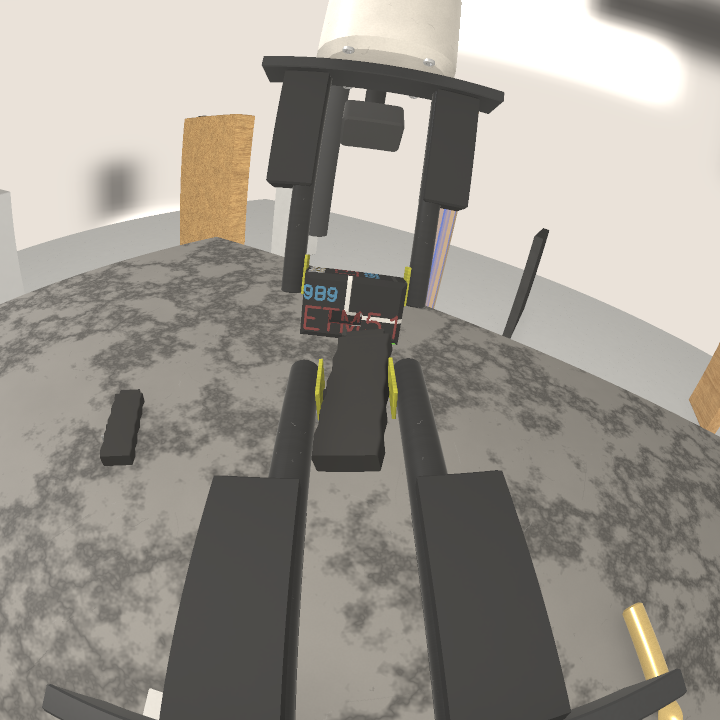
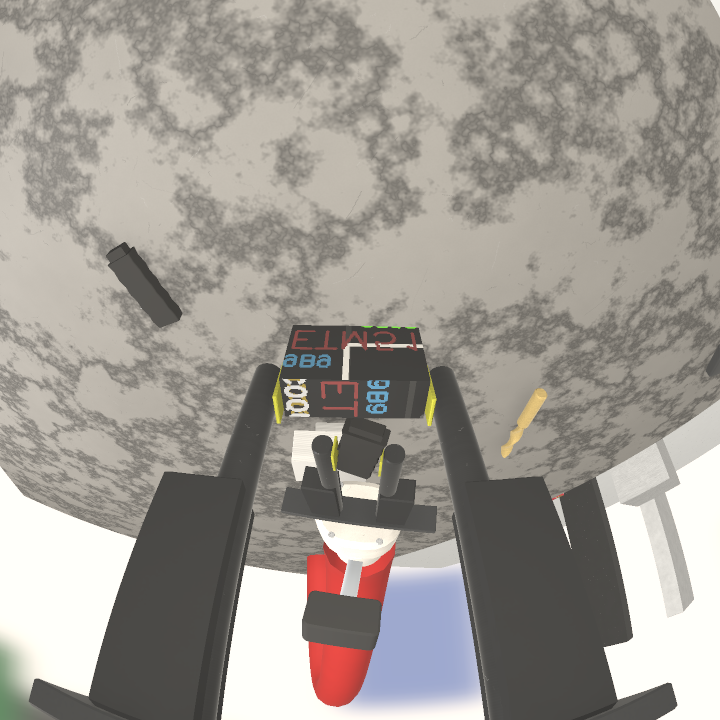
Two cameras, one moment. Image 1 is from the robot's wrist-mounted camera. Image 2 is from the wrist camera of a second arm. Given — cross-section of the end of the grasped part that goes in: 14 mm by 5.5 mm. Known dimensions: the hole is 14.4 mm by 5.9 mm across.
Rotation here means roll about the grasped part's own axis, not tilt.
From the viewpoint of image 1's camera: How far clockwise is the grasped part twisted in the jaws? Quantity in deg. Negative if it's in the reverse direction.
-10

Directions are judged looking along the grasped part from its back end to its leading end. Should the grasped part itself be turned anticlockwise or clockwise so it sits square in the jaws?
clockwise

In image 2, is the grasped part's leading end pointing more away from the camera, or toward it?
toward

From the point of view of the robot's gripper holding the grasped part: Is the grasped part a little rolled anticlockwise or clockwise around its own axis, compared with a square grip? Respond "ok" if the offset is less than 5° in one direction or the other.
anticlockwise

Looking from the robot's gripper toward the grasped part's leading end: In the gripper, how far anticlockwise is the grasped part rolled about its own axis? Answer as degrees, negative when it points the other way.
10
